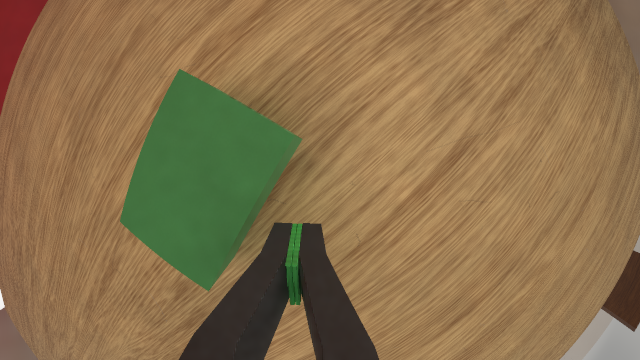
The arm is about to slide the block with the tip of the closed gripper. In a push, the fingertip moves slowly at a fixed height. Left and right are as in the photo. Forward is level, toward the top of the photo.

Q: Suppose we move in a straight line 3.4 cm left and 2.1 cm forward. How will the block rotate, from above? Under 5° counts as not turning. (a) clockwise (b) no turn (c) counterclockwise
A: b

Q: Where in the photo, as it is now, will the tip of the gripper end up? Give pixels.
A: (225, 199)

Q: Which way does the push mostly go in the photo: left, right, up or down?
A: left

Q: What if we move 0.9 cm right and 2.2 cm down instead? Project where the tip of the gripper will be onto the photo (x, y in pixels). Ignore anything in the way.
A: (318, 228)

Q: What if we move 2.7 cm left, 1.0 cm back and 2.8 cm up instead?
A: (225, 290)

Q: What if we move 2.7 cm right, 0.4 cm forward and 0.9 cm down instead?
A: (353, 228)

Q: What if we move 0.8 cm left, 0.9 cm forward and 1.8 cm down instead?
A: (286, 214)

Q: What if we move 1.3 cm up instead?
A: (296, 255)

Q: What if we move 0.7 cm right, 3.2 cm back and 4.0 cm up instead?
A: (312, 356)
